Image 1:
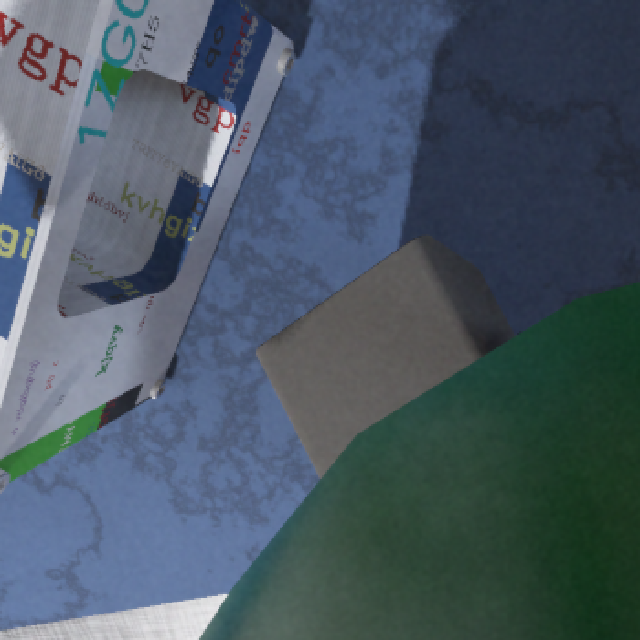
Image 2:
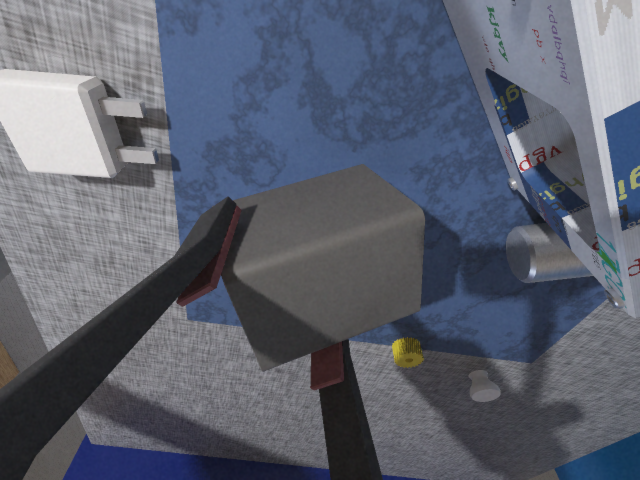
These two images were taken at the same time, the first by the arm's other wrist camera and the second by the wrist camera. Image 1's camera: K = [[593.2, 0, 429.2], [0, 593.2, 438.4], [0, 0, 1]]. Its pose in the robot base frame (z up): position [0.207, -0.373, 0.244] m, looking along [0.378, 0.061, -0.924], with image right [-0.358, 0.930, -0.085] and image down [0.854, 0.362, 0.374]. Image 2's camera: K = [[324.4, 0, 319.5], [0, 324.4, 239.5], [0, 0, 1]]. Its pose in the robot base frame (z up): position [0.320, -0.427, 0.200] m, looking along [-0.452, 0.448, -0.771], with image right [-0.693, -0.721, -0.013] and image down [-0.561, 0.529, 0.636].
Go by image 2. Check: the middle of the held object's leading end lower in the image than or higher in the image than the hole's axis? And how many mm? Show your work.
Leading end at (389, 235), hole at (537, 155)
Gap along the axis ≈ 57.4 mm
Pushed straight in, it lands at (536, 161)
Its miss has a component of 4.6 px down in the image
Scale that way ≈ 2.93 px/mm
Offset = 4.6 / 2.93 = 1.6 mm
=> Lower, 1.6 mm

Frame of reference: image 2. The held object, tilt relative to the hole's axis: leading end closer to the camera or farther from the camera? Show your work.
If it were straight, the held object would be seen about 101° from end-on
It's seen about 67° from end-on
Its tail end leans 101 - 67 = 34° closer to the camera, so its leading end points farther from the camera
=> Farther

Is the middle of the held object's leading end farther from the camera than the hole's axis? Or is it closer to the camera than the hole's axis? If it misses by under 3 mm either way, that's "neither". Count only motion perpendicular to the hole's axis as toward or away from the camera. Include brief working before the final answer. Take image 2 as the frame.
Image 2: leading end at (389, 235), hole at (537, 155)
Image 1: leading end at (376, 307), hole at (156, 203)
Let g be the gap along the axis, d the offset away from image 2's camera, and s the offset downward in image 2
s ≈ 1.6 mm
In image 2 it looks 56.9 mm out along the axis: 0.97 g + 0.23 d = 56.9
In image 1 it looks -4.8 mm across the axis (down is positive): -0.8 d - 0.6 s = -4.8
Solving: g = 57.5 mm, d = 4.8 mm
=> Farther

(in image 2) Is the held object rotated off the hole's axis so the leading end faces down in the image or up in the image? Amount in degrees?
Down, 8°
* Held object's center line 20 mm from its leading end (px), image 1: (413, 376)
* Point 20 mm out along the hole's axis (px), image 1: (232, 246)
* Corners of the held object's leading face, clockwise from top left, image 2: (360, 161), (426, 210), (420, 315), (367, 249)
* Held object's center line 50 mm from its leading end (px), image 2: (273, 273)
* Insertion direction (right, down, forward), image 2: [0.81, -0.44, -0.38]
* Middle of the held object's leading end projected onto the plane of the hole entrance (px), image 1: (168, 186)

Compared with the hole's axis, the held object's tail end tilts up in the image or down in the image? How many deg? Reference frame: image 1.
Down, 31°

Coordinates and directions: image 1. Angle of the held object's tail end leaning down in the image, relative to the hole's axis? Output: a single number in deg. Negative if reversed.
31

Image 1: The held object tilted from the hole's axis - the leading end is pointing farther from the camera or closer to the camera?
Farther

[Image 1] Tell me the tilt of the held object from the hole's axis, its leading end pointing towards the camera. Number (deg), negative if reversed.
-15
